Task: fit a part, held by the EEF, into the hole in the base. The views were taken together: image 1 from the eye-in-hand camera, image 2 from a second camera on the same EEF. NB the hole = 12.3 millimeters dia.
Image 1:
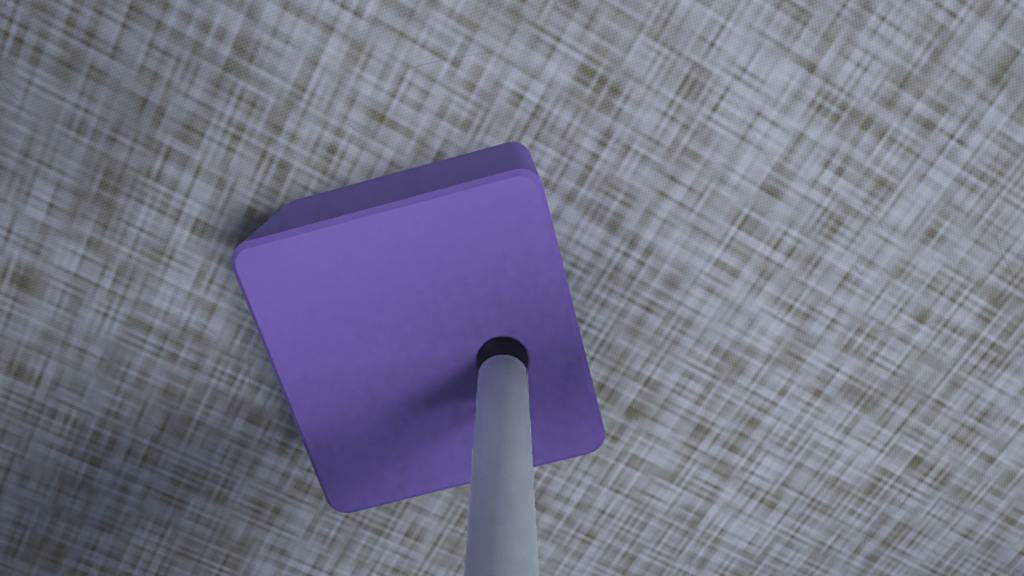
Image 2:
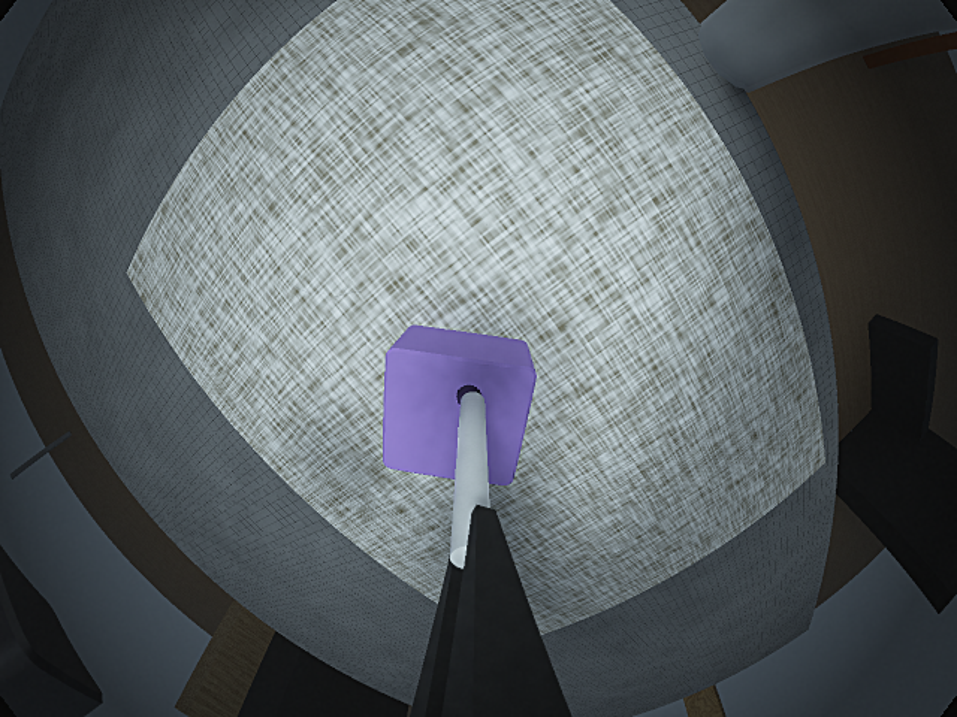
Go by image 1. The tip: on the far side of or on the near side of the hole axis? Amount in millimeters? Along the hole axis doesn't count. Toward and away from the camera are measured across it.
far side, 2.1 mm
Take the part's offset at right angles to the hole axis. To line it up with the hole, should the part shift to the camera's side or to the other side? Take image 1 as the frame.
the camera's side
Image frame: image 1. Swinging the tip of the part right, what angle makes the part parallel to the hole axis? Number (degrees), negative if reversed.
-2
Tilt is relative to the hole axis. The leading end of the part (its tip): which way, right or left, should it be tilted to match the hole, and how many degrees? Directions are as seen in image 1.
Left, 2°
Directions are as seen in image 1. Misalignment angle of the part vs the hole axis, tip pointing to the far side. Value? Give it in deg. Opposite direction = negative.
-4
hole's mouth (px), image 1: [502, 361]
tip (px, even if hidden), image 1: [502, 374]
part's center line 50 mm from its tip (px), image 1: [501, 517]
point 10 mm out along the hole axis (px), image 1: [503, 379]
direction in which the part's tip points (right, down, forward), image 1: [-0.01, -0.38, 0.93]
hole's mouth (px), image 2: [468, 397]
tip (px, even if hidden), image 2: [472, 401]
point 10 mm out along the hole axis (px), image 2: [467, 406]
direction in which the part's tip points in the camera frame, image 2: [-0.01, -0.38, 0.93]
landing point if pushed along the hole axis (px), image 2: [473, 398]
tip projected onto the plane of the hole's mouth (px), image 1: [502, 369]
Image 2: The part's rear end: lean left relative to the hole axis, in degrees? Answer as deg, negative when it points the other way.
-3
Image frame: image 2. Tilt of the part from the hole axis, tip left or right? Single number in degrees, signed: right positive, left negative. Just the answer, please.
-3
